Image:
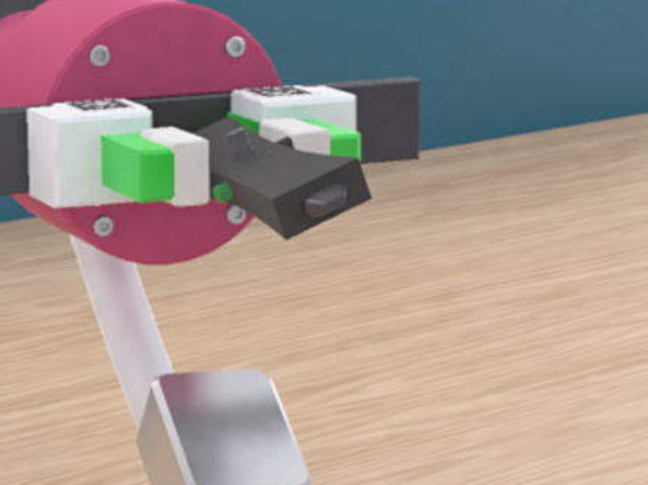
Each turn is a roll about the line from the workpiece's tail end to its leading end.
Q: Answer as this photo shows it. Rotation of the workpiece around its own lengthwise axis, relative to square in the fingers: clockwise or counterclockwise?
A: counterclockwise
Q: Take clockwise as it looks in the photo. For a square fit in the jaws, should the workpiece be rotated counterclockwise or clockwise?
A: clockwise
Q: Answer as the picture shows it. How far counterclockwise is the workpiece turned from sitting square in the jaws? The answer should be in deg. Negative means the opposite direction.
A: 20
